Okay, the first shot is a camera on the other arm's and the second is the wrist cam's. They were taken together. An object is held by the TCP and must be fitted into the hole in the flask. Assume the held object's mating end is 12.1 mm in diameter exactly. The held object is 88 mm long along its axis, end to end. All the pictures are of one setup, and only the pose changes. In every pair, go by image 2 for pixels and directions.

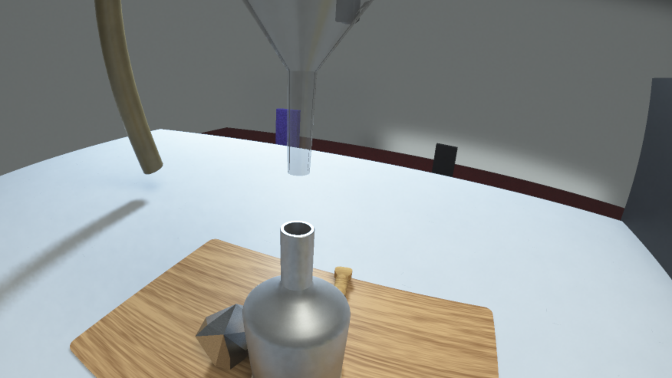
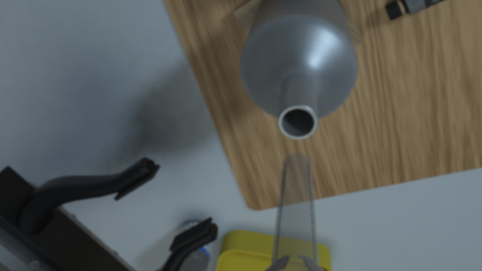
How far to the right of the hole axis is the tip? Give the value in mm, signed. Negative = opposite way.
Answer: 0.0

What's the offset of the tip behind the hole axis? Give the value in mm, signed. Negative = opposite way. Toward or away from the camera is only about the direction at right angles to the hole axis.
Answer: 0.0

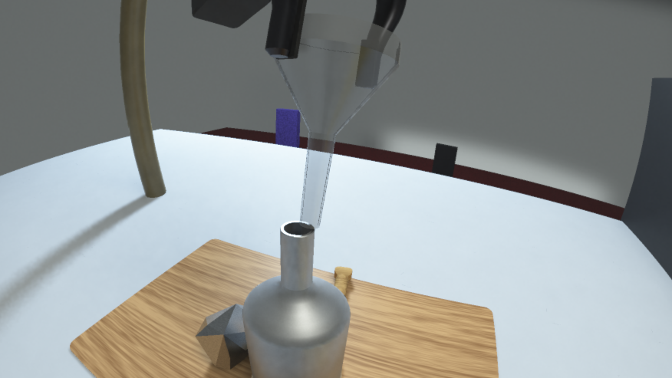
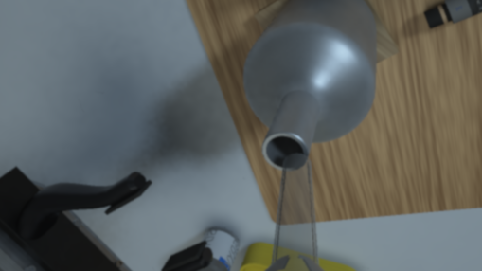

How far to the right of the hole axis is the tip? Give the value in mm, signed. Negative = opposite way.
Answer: 5.3

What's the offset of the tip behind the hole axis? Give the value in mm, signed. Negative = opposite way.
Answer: 2.4

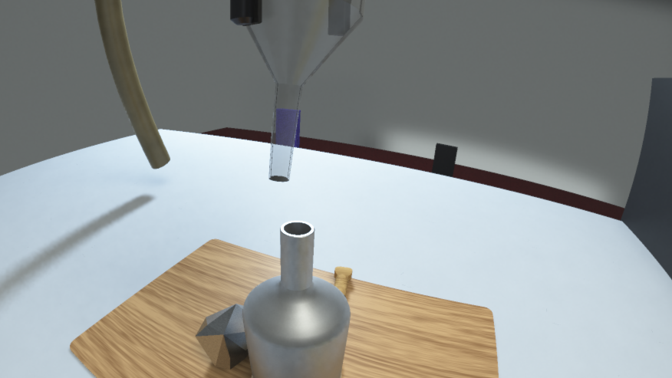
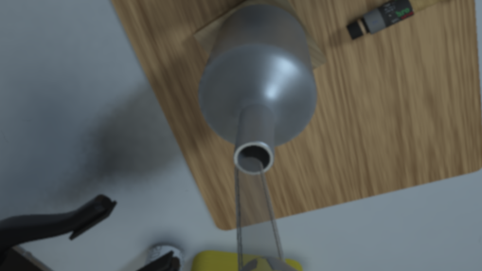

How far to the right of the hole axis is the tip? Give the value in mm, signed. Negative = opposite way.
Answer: -1.6

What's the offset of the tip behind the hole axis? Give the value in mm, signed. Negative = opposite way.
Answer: -11.4
